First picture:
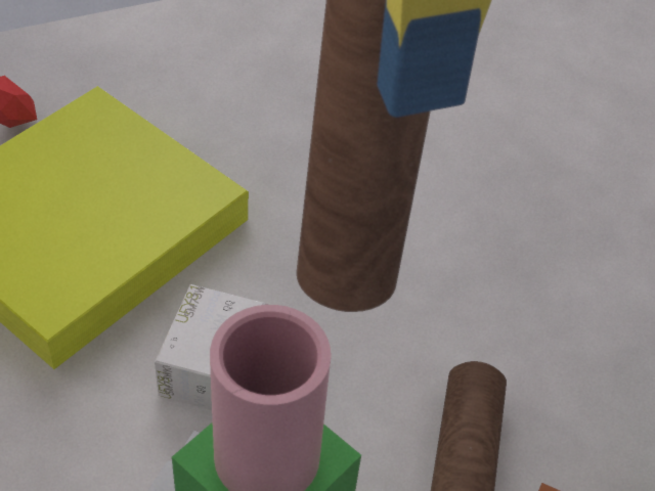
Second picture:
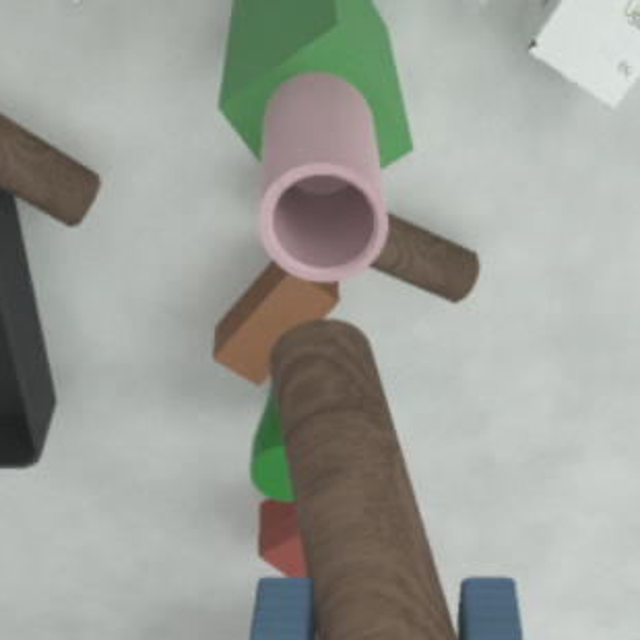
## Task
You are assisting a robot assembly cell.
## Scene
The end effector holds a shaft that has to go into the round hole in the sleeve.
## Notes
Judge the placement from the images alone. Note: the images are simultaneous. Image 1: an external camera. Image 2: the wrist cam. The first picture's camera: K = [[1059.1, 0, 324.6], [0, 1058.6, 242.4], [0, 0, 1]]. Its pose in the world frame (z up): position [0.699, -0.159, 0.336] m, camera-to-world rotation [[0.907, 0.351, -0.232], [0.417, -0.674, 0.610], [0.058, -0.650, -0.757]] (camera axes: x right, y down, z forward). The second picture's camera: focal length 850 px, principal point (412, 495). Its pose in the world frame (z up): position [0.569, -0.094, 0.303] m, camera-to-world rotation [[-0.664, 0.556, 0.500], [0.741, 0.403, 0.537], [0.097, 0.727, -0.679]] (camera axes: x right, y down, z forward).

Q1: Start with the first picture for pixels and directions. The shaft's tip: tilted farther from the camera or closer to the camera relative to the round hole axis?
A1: closer
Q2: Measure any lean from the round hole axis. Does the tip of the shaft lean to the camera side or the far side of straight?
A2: It leans to the camera side, by 9°.
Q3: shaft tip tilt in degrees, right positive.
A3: -2
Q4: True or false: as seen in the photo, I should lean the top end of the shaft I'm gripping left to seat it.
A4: True
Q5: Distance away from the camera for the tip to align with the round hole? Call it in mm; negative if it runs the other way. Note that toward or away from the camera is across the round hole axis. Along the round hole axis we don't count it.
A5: -2.7
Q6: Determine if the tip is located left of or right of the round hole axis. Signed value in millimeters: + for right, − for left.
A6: 15.3
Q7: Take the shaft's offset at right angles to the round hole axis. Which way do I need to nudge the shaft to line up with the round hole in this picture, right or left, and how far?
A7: Left, 15.3 mm
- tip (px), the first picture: (345, 283)
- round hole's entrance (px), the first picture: (270, 352)
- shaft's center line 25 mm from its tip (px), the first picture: (359, 191)
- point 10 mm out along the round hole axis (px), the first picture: (271, 326)
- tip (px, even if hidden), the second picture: (319, 353)
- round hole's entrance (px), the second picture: (323, 225)
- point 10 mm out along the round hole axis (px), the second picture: (324, 250)
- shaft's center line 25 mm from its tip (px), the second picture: (340, 440)
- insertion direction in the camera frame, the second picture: [-0.10, -0.73, 0.68]
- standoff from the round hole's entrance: 24.0 mm
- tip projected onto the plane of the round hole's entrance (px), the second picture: (316, 288)
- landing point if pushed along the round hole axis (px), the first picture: (338, 347)
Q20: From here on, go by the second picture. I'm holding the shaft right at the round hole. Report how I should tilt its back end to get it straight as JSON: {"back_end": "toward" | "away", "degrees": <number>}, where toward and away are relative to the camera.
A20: {"back_end": "toward", "degrees": 4}
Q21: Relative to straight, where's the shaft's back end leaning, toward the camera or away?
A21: It's leaning away from the camera.
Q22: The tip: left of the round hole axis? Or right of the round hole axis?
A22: left
